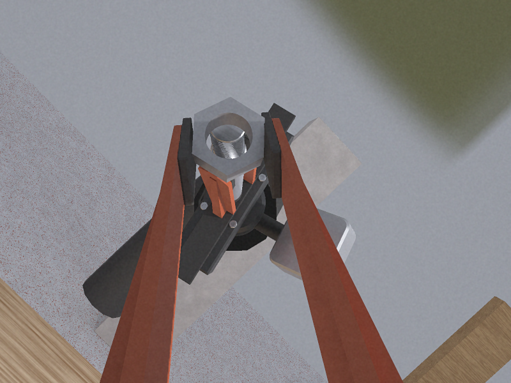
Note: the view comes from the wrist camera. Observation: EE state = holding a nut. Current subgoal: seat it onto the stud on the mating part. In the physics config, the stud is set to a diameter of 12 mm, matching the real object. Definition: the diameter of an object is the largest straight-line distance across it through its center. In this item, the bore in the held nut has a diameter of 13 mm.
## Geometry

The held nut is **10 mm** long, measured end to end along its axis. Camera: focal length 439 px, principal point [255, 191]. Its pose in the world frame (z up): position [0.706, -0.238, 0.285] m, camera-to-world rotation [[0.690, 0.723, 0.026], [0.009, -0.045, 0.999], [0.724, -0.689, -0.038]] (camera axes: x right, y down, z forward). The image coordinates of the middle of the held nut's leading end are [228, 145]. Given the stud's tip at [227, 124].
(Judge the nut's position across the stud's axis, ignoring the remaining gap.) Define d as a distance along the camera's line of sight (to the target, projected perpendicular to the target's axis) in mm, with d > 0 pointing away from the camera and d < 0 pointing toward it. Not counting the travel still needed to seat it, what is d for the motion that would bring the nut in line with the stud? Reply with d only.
8.7
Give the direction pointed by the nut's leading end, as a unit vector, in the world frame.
[0.09, 0.97, -0.21]
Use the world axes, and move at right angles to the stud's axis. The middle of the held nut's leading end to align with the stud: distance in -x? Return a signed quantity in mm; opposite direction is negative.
+6.4
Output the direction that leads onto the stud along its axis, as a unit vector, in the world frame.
[0.11, 0.97, -0.19]
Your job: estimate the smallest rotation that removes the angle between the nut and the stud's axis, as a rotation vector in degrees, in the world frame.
[1, 0, -1]
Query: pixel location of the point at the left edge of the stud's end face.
[209, 125]
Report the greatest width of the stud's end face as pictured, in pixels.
37
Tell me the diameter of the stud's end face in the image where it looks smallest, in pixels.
35
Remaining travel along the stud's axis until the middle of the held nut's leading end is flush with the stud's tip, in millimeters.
6.7 mm
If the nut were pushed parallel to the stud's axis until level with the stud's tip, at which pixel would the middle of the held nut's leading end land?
[228, 151]
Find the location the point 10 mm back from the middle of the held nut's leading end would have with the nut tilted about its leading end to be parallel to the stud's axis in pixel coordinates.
[227, 135]
